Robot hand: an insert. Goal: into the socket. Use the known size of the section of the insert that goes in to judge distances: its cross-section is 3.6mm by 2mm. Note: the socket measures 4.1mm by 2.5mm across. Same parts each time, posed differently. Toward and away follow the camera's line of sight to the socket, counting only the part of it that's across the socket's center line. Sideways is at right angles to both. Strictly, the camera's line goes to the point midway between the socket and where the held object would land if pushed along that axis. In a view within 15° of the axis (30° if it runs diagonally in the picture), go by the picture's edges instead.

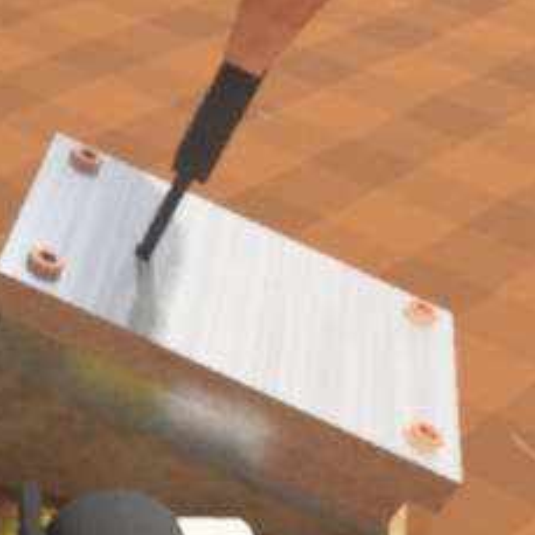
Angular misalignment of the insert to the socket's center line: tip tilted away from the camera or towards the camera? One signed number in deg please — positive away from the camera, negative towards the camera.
1
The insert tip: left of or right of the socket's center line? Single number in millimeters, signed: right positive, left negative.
0
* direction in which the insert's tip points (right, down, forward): [-0.33, 0.72, 0.61]

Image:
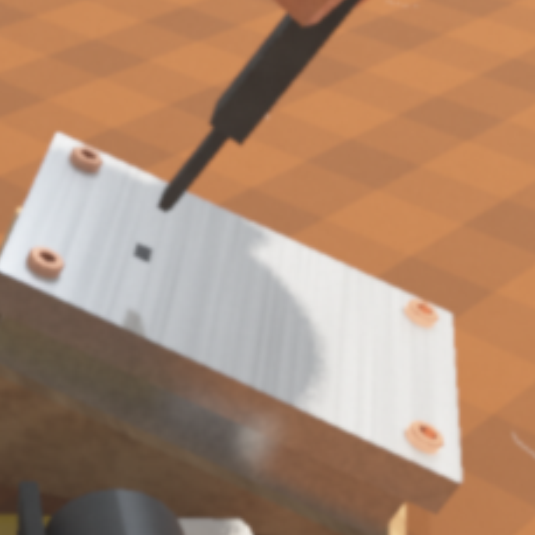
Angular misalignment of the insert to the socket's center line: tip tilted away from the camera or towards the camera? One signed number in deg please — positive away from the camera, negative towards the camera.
1
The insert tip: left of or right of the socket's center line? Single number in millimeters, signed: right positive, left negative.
-1
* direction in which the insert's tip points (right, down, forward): [-0.47, 0.63, 0.62]

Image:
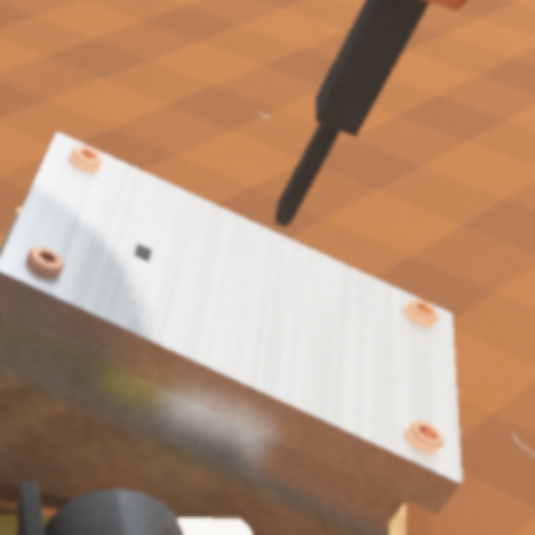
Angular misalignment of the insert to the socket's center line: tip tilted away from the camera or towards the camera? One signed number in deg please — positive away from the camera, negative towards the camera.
2
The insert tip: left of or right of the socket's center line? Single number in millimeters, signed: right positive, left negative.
13
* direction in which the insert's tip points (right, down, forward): [-0.28, 0.73, 0.62]

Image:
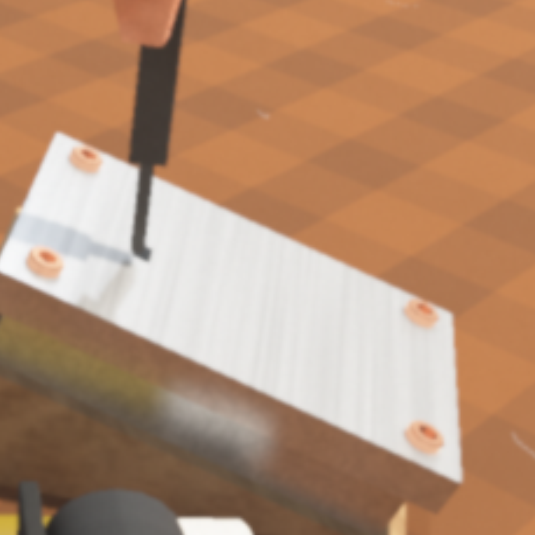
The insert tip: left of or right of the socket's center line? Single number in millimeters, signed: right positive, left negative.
-1
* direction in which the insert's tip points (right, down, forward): [-0.01, 0.81, 0.59]

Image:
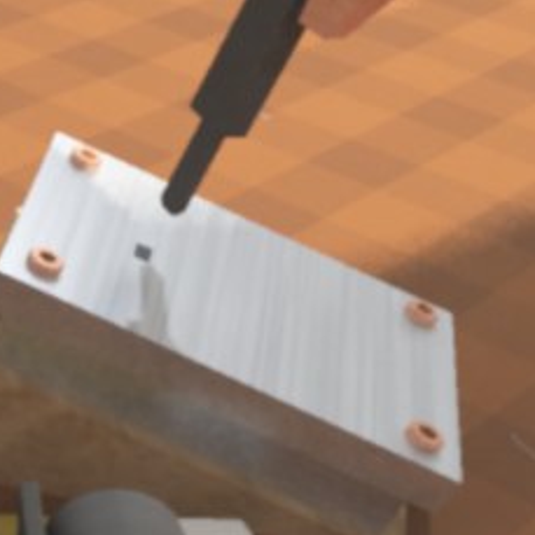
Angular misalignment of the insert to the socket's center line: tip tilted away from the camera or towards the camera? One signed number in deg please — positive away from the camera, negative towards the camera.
0
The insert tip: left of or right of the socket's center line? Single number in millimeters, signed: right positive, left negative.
0
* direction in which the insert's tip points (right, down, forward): [-0.33, 0.73, 0.60]

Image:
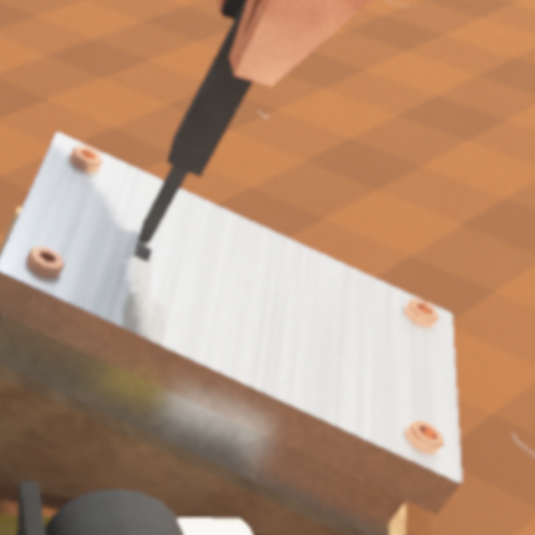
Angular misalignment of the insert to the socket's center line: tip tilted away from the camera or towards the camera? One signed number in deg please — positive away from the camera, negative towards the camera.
6
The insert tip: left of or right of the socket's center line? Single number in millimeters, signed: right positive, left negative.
-1
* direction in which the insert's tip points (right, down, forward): [-0.29, 0.67, 0.68]

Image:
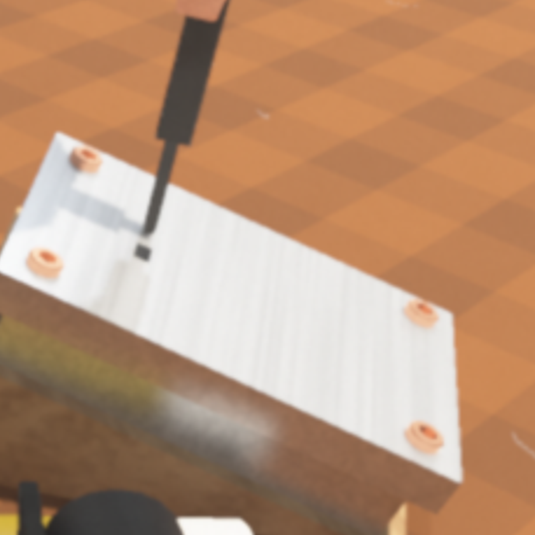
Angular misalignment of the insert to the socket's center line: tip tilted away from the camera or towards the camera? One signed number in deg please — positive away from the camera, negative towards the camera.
-4
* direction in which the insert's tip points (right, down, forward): [-0.16, 0.85, 0.51]

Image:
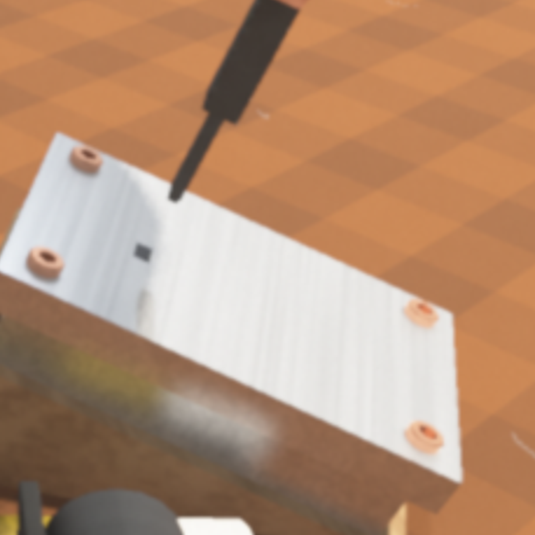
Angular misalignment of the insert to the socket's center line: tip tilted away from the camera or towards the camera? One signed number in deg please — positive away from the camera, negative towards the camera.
0
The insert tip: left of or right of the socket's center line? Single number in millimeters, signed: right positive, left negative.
0
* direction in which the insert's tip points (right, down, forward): [-0.33, 0.73, 0.60]
